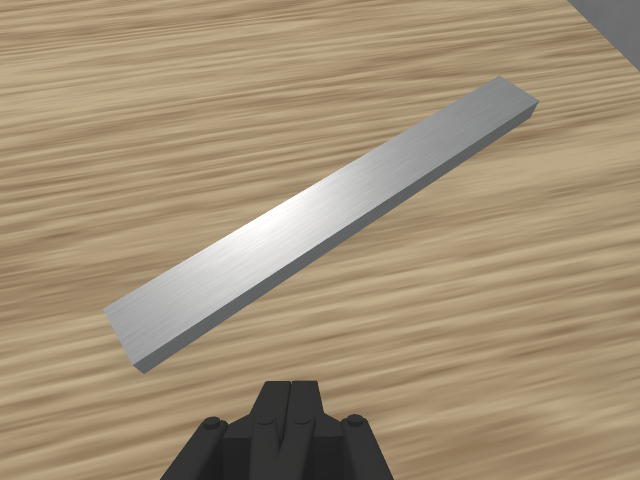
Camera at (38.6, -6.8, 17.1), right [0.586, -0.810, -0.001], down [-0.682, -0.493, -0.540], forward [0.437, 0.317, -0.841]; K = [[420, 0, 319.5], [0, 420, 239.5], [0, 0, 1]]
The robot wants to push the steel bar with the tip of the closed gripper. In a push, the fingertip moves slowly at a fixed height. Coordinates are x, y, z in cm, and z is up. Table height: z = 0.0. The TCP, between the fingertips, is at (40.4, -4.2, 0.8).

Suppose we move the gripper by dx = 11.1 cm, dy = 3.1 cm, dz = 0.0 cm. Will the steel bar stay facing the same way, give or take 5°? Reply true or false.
true

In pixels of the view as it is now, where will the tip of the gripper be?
(379, 183)
